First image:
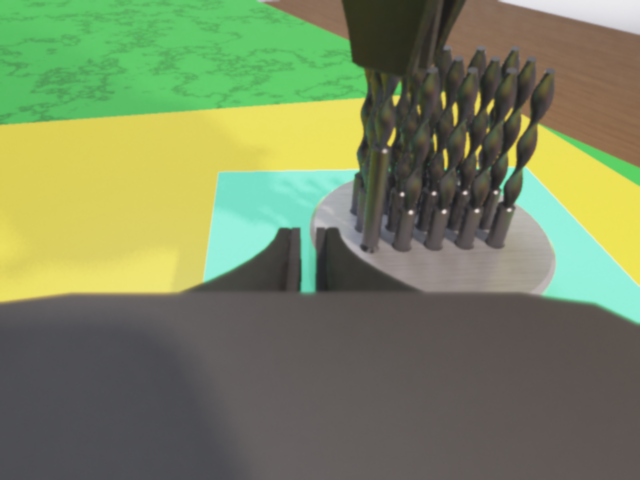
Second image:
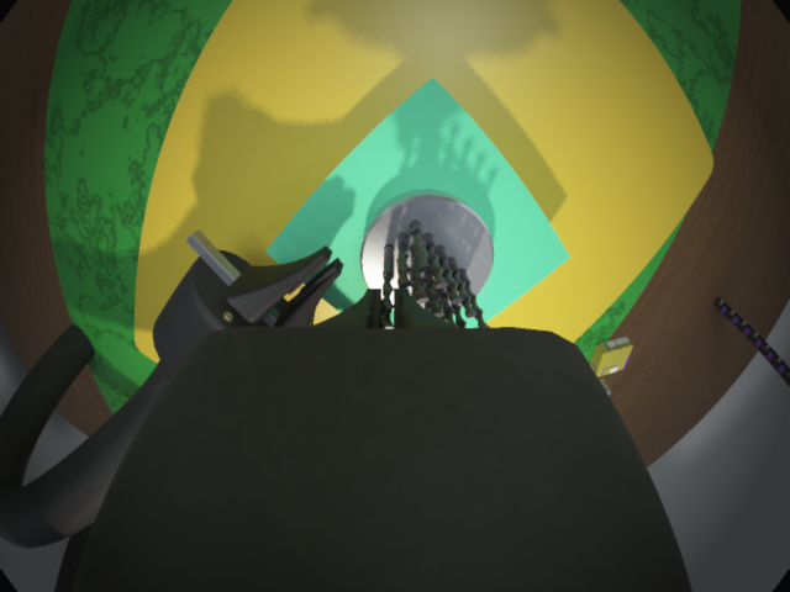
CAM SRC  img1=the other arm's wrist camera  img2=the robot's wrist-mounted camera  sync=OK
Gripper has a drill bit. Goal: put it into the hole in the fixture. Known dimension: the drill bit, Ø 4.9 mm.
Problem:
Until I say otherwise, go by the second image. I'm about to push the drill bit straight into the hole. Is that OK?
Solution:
Yes. It's lined up and straight, so slide it straight in.

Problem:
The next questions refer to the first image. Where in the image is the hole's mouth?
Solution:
(369, 247)

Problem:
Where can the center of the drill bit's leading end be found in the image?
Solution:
(370, 243)

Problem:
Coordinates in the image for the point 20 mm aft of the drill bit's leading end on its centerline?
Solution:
(377, 180)

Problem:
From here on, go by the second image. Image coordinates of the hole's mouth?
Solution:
(389, 249)

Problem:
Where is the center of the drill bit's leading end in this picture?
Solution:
(389, 250)

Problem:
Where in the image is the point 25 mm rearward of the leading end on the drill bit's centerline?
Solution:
(388, 272)

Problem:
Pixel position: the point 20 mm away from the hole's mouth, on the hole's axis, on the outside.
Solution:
(388, 265)

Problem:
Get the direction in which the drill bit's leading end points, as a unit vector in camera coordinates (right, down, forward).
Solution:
[-0.01, -0.52, 0.86]

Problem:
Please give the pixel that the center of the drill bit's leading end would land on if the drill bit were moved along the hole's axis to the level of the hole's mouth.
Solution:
(389, 249)

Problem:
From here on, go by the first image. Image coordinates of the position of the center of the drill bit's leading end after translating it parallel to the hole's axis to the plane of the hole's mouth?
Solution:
(369, 247)

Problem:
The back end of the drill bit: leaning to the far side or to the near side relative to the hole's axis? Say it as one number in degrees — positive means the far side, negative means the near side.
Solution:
0.3
